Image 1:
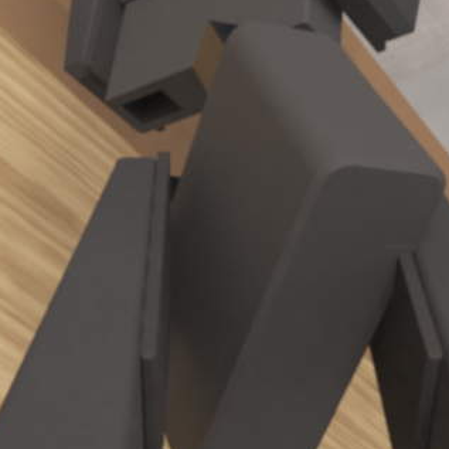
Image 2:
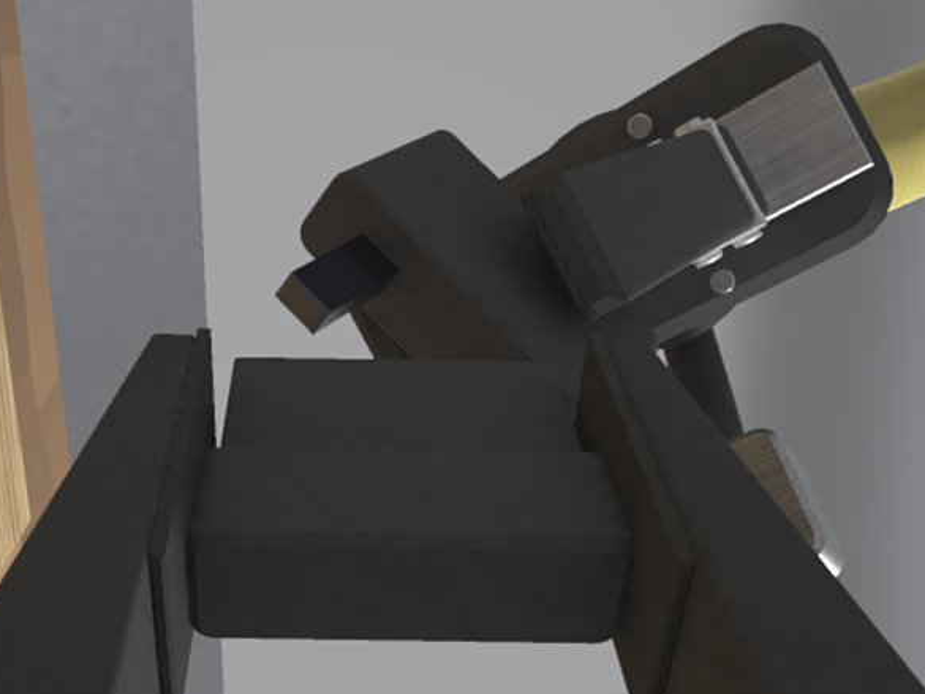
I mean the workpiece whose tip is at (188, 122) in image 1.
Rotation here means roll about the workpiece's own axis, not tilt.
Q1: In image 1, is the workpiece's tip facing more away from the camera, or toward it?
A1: away
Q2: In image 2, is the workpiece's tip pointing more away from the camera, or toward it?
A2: toward
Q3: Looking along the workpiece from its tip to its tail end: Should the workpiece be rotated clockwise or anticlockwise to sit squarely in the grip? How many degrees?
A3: 17° clockwise
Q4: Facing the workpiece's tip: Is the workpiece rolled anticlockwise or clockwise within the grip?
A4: anticlockwise
